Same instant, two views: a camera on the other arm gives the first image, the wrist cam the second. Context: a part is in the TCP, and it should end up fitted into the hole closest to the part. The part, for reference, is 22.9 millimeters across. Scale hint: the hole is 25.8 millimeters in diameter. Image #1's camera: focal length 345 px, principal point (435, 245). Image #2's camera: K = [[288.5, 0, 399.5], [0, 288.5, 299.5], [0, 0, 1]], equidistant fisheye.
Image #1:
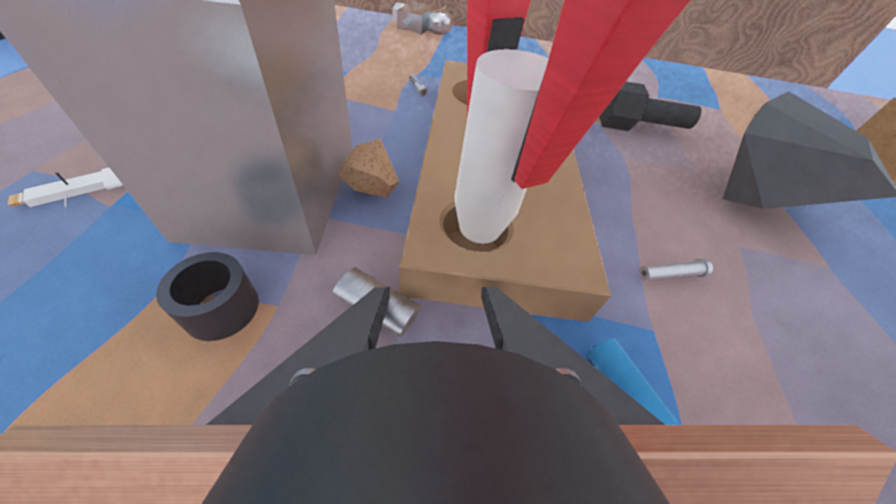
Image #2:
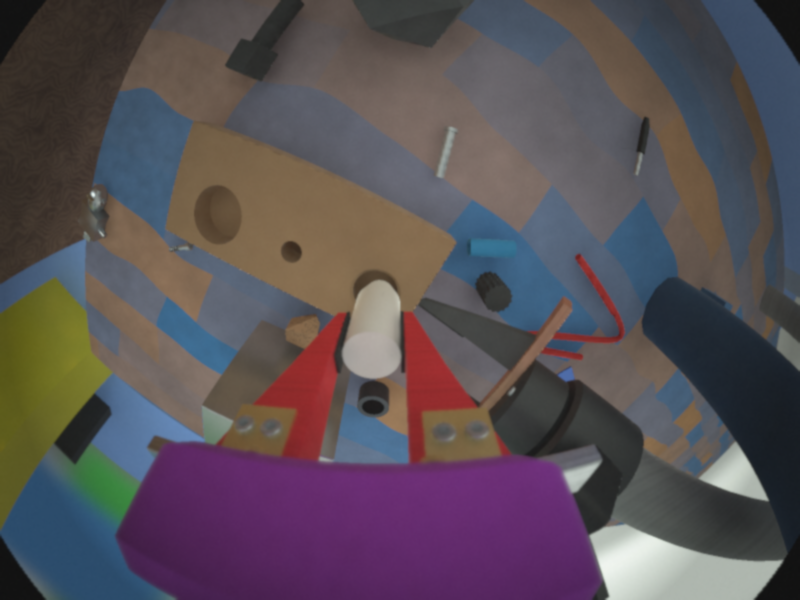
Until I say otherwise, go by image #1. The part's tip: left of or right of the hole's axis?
Right
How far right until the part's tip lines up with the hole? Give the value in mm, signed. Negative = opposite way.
-1.7
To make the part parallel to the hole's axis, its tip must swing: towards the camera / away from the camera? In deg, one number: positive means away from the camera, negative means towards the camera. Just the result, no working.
0.0
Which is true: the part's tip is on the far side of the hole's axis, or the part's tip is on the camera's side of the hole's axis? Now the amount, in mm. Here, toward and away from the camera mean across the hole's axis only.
Camera's side, 2.1 mm
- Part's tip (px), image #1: (479, 227)
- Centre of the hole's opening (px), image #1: (476, 223)
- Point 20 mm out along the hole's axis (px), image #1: (486, 183)
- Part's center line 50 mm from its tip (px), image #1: (512, 103)
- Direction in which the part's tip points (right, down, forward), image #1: [-0.08, 0.64, 0.76]
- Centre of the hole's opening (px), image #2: (375, 292)
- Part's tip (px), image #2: (379, 292)
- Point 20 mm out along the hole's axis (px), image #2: (372, 309)
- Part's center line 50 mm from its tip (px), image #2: (373, 343)
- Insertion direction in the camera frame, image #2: [-0.01, -0.44, 0.90]
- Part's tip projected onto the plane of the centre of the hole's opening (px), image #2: (379, 292)
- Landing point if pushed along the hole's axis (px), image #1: (479, 228)
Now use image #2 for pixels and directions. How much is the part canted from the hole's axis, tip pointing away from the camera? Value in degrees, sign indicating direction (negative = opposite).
0.0
